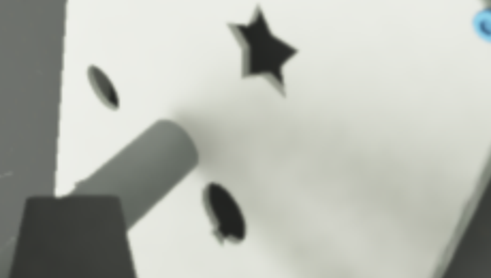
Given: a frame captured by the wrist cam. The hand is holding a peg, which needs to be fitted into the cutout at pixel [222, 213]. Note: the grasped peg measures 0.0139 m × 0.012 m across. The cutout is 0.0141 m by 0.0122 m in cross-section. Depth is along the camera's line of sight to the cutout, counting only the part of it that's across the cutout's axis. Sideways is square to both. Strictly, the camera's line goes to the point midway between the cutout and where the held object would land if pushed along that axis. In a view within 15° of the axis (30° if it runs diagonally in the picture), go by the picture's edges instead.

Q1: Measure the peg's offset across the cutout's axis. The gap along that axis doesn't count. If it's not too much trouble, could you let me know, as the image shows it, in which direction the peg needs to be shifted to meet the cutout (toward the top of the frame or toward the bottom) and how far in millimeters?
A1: Toward the bottom of the frame, 15 mm
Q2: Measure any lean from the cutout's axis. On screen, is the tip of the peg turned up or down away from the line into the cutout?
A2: up
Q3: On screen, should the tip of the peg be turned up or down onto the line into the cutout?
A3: down
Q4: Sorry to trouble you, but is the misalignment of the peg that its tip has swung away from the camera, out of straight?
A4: Yes
